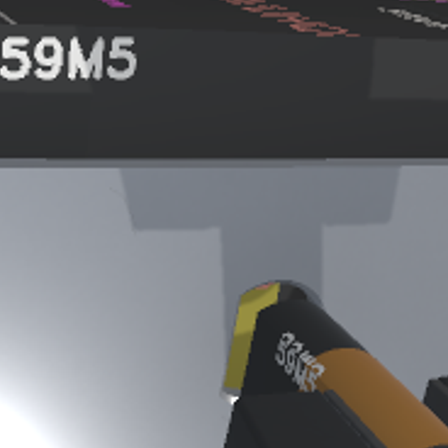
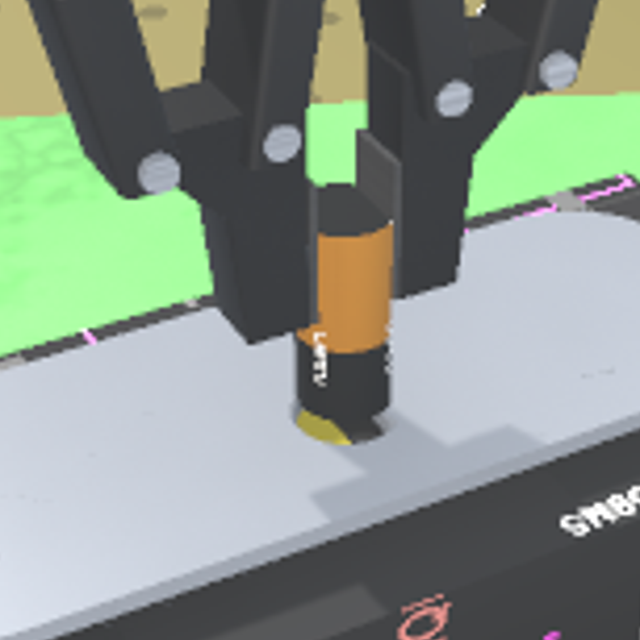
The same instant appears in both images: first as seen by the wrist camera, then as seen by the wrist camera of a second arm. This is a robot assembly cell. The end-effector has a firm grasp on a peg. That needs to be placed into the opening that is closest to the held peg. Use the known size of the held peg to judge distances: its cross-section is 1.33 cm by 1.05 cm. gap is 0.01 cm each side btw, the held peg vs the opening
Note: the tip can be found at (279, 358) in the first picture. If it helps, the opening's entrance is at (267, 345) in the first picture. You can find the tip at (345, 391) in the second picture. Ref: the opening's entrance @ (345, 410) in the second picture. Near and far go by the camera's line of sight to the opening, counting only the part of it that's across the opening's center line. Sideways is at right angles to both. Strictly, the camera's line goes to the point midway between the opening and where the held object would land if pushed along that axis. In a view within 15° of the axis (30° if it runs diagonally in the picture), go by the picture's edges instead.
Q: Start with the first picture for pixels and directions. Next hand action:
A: It's lined up and straight, so push it straight in.
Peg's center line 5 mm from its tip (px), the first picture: (300, 381)
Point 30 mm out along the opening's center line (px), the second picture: (344, 218)
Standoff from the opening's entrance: 3.2 mm
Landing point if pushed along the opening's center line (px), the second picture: (345, 410)
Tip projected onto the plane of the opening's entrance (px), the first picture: (267, 345)
